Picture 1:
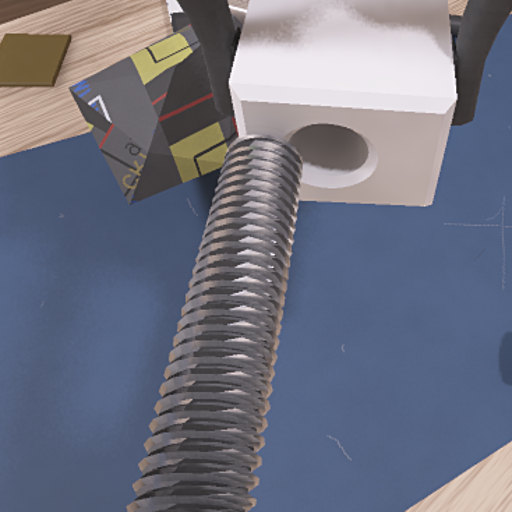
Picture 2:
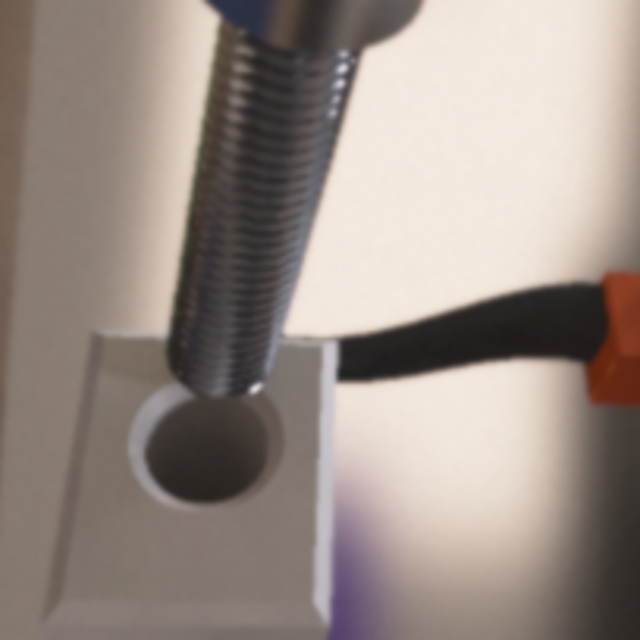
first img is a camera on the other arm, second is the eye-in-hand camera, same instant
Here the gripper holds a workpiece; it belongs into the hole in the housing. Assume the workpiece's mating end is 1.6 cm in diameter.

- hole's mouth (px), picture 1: (327, 158)
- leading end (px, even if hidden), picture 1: (265, 159)
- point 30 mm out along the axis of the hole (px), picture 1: (316, 286)
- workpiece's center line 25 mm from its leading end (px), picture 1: (244, 259)
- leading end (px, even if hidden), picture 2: (220, 355)
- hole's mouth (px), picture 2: (207, 440)
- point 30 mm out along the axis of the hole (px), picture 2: (211, 325)
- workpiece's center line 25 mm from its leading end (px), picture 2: (242, 256)
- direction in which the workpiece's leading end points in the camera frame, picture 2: [-0.27, 0.64, 0.72]
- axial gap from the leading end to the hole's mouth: 1.8 mm
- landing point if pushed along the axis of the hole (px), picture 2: (220, 361)
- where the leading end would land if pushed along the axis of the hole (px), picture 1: (266, 152)
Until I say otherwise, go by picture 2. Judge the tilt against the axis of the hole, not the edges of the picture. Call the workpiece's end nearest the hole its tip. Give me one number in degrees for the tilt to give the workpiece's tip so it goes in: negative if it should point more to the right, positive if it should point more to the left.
-5.1°
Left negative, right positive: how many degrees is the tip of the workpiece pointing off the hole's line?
-5.1°
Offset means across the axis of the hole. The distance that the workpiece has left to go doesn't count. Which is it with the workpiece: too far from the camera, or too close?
Too far from the camera, 12.5 mm.
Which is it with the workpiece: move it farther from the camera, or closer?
Move it closer to the camera, 12.5 mm.
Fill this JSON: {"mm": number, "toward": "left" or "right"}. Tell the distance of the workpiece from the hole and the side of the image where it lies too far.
{"mm": 1.3, "toward": "right"}
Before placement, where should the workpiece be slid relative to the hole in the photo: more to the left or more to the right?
It should be slid more to the left.
